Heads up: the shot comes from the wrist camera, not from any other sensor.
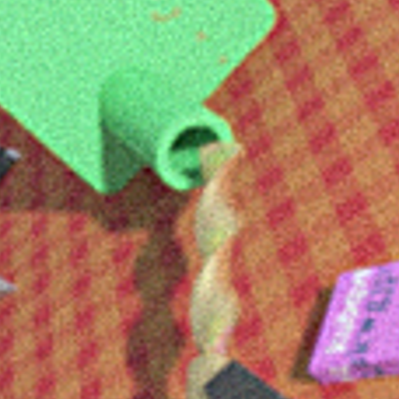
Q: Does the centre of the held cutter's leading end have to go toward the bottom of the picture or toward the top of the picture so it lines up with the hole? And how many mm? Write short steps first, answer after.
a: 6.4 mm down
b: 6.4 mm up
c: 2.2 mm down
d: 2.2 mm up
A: Leading end at (221,150), hole at (195,151)
Gap along the axis ≈ 6.9 mm
Pushed straight in, it lands at (206,138)
Its miss has a component of 12.6 px toward the top of the picture
Scale that way ≈ 5.65 px/mm
Offset = 12.6 / 5.65 = 2.2 mm
Answer: c
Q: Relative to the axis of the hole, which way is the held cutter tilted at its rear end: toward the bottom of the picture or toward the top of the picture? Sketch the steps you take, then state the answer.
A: Leading end at (221,150)
30 mm back along its center line: (217,275)
If it were straight, that would be at (299,209)
The difference has a component of 73.1 px toward the bottom of the picture
At about 6.33 px/mm, that's 73.1 / 6.33 = 11.5 mm
Its rear end leans asin(11.5 / 30) = 23° that way, so its leading end points toward the top of the picture
Answer: down
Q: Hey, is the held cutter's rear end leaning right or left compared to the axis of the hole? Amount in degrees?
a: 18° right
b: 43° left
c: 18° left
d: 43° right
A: c
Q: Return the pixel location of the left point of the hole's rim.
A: (167,152)
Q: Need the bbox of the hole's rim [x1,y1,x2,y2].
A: [167, 123, 222, 178]
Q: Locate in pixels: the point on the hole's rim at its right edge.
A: (221,150)
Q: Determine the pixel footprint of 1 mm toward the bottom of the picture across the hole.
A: 5.6
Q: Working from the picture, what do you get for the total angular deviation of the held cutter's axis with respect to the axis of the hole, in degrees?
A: 30
